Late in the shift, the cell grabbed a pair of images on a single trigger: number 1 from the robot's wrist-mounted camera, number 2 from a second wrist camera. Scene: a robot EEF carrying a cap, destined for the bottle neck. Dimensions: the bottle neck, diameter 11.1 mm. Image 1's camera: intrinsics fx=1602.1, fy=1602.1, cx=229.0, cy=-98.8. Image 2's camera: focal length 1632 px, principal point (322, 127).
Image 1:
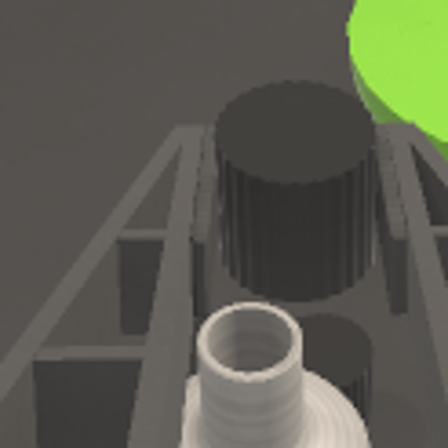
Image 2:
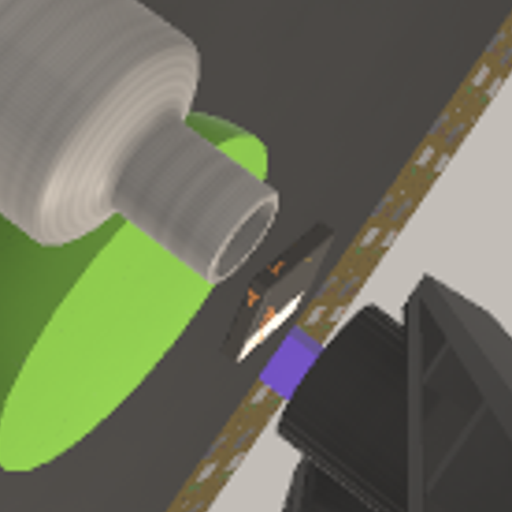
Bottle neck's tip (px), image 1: (249, 339)
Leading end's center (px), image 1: (297, 246)
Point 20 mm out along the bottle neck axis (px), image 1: (244, 193)
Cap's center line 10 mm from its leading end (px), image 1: (295, 169)
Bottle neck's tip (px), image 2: (245, 239)
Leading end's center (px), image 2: (326, 368)
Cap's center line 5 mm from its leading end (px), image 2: (367, 400)
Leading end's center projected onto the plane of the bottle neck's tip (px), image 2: (213, 282)
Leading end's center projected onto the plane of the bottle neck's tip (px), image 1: (298, 347)

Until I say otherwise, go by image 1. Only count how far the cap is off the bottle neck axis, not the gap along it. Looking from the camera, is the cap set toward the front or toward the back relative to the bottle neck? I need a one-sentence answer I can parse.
It is set toward the front.

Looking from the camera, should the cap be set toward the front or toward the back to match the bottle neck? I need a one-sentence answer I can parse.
It should be set toward the back.

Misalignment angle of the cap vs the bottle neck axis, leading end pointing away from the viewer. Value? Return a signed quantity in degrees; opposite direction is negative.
0.1

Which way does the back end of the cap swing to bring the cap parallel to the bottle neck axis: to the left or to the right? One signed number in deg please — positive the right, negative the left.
0.0
